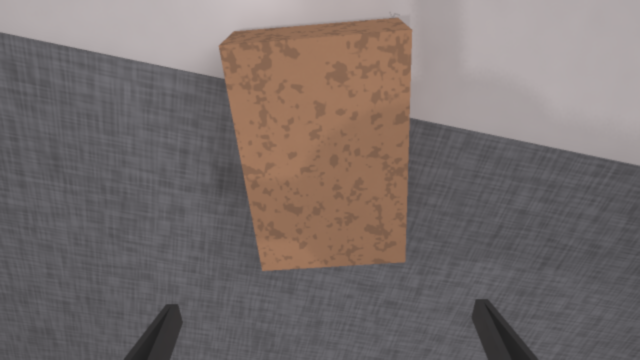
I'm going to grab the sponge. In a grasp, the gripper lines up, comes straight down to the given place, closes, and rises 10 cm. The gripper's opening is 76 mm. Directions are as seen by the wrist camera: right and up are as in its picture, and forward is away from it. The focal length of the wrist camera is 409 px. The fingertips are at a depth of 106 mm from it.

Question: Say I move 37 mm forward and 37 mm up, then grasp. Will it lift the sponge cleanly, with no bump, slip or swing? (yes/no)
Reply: no

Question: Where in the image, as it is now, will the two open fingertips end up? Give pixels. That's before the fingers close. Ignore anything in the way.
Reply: (215, 173) and (432, 169)

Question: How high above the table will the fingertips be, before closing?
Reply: 28 mm

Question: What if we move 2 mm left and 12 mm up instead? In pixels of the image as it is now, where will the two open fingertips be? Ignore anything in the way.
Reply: (173, 267) and (465, 262)

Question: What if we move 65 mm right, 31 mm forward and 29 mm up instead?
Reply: (405, 198) and (632, 194)
